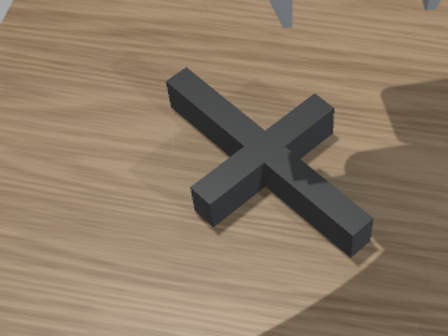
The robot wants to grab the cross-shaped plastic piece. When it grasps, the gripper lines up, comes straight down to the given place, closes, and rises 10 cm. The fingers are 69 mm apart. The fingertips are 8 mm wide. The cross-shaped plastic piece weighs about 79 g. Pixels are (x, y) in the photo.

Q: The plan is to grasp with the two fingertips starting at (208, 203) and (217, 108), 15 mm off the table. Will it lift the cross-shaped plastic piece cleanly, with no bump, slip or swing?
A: No
